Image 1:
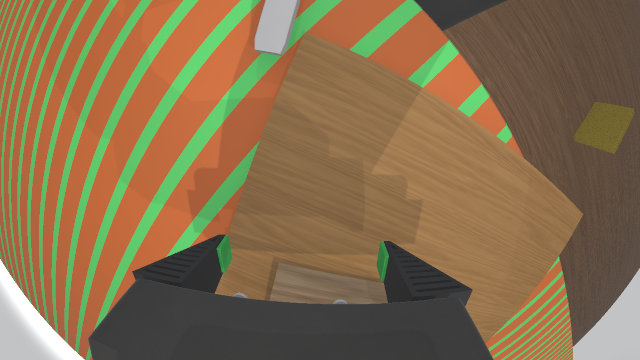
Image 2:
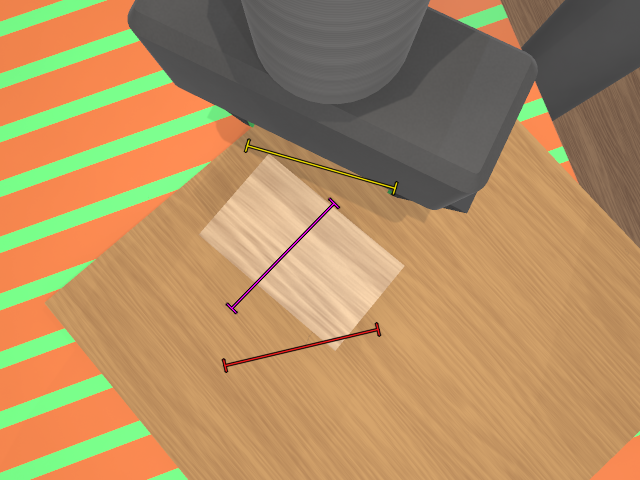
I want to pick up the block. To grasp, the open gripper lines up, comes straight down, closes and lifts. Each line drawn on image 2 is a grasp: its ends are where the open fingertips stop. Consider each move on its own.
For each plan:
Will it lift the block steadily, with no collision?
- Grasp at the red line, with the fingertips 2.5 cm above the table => No.
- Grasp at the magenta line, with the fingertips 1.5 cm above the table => Yes.
